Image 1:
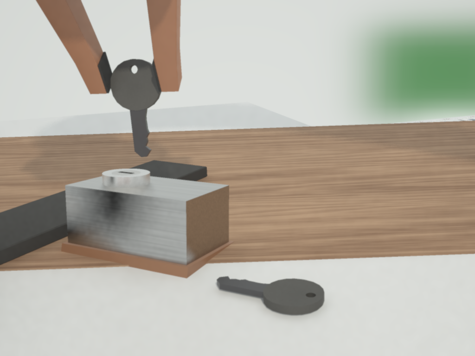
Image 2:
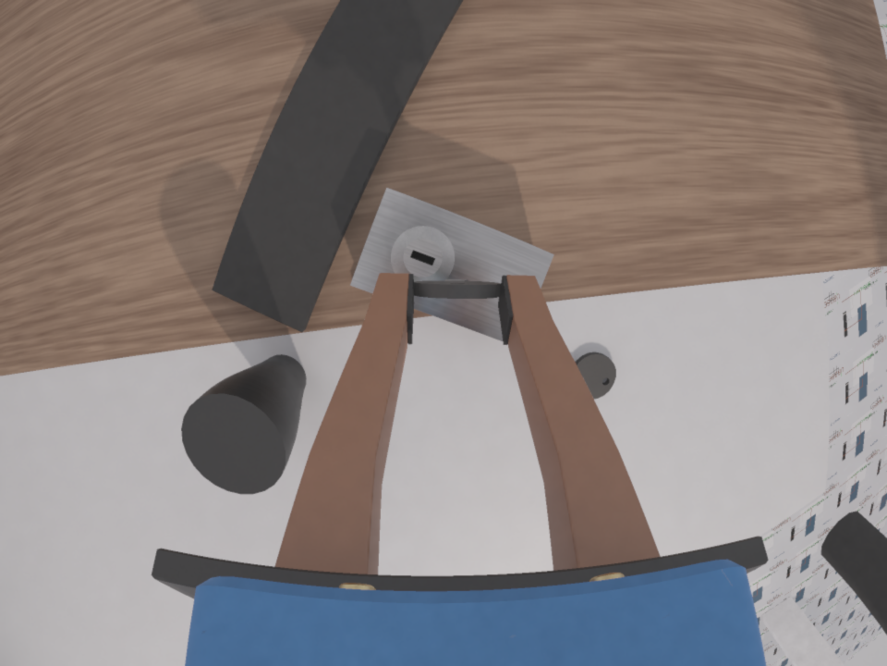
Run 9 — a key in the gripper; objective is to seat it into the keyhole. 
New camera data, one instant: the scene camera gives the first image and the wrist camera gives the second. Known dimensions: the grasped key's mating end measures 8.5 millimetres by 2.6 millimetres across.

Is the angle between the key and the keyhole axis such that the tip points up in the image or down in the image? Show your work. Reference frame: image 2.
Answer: Tip at (457, 283)
30 mm back along its center line: (457, 287)
If it were straight, that would be at (468, 292)
The difference has a component of 4.2 px up in the image
At about 3.45 px/mm, that's 4.2 / 3.45 = 1.2 mm
Its rear end leans asin(1.2 / 30) = 2° that way, so its tip points down in the image
So: Down

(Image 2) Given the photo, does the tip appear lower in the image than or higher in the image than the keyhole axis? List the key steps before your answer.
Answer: Tip at (457, 283), keyhole at (422, 257)
Gap along the axis ≈ 9.8 mm
Pushed straight in, it lands at (455, 280)
Its miss has a component of 23.3 px down in the image
Scale that way ≈ 2.68 px/mm
Offset = 23.3 / 2.68 = 8.7 mm
So: Lower

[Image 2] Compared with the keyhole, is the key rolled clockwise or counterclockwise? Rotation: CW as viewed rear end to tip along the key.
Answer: Counterclockwise

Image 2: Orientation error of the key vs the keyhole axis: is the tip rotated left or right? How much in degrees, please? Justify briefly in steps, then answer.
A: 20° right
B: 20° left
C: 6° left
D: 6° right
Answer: Tip at (457, 283)
30 mm back along its center line: (457, 287)
If it were straight, that would be at (468, 292)
The difference has a component of 10.8 px left
At about 3.45 px/mm, that's 10.8 / 3.45 = 3.1 mm
Its rear end leans asin(3.1 / 30) = 6° that way, so its tip points right
So: D

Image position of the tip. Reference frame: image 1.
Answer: (144, 156)

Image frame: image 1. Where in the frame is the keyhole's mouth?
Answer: (126, 172)

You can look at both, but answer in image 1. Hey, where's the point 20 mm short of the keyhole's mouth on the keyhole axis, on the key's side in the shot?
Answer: (125, 133)

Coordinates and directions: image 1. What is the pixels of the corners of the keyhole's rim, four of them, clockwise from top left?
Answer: (117, 172), (121, 171), (135, 173), (131, 174)

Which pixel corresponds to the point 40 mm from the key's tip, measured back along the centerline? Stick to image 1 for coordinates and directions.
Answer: (134, 73)

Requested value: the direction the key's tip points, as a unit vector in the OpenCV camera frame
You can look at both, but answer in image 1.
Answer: [0.09, 0.99, 0.14]

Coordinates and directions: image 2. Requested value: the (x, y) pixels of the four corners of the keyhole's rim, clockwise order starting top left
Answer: (412, 249), (435, 258), (432, 265), (410, 257)

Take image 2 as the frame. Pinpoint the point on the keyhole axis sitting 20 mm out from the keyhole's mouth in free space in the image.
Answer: (424, 259)

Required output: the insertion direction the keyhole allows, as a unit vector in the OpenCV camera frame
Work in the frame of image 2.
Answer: [-0.08, -0.19, 0.98]

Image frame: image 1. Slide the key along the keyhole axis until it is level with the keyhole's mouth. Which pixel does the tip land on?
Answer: (145, 176)
